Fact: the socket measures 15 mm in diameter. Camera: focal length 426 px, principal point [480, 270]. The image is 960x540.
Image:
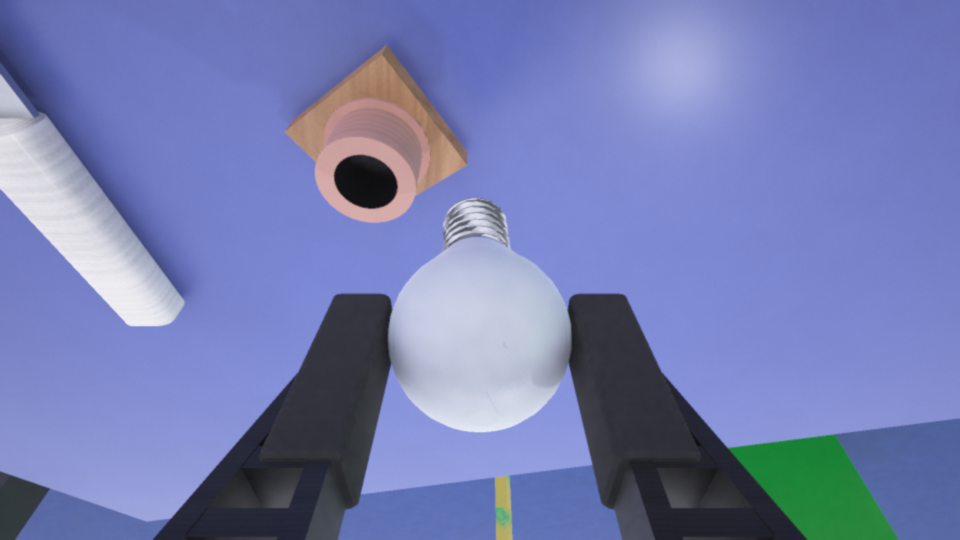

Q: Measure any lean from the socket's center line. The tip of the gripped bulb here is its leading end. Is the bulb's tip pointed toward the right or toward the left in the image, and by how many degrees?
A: Toward the left, 2°
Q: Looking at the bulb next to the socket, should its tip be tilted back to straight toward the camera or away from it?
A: Its tip should be tilted back toward the camera.
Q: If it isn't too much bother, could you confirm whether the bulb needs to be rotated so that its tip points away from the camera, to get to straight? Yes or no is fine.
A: No
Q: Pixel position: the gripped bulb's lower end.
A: [475, 222]
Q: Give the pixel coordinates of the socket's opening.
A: [366, 183]
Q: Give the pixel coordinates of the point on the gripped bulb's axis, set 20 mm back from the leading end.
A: [477, 286]
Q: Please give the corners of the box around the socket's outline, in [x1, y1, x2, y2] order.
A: [333, 154, 397, 208]
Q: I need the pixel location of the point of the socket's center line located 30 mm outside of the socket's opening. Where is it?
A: [334, 271]
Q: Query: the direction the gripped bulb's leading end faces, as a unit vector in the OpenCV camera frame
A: [-0.03, -0.68, 0.74]
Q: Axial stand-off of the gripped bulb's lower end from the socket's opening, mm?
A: 12.3 mm
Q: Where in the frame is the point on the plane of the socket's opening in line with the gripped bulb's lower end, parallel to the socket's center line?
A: [475, 191]
